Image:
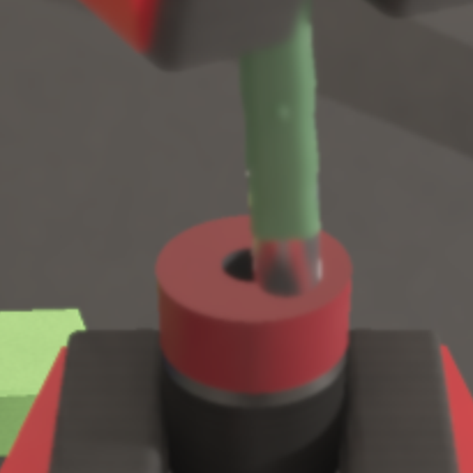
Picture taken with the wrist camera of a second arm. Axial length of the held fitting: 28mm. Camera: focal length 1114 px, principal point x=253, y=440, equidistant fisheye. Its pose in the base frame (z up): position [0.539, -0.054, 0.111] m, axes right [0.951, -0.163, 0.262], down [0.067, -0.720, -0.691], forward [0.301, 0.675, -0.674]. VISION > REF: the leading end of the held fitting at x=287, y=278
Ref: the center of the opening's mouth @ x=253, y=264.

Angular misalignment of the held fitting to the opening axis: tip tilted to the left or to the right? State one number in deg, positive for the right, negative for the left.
3
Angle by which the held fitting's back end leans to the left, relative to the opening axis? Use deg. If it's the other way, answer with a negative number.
3
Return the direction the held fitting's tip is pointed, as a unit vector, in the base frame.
[0.32, -0.05, -0.95]
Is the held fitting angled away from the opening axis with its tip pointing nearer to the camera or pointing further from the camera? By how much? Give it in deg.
Further, 3 degrees
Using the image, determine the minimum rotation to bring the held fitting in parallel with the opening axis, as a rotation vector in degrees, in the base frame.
[-2, 4, -1]
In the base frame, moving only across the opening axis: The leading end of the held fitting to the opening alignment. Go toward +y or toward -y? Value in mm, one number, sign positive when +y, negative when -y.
8.4
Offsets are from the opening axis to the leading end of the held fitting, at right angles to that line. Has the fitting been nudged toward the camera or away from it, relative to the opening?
Toward it
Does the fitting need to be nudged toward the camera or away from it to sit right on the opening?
Away from it
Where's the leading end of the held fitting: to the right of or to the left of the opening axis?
Right
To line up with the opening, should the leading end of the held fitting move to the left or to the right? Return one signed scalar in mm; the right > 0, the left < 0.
-2.4
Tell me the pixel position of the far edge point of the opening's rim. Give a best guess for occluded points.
x=254, y=247
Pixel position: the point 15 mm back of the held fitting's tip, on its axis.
x=276, y=74
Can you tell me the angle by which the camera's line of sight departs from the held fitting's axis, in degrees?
54 degrees
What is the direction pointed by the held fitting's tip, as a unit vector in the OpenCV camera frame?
[0.06, 0.71, 0.70]
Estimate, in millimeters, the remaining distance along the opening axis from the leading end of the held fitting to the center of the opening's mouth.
4.2 mm
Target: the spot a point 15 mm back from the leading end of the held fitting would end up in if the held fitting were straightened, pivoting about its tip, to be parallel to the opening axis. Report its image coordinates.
x=291, y=69
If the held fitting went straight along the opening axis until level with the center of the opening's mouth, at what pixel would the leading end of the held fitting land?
x=286, y=329
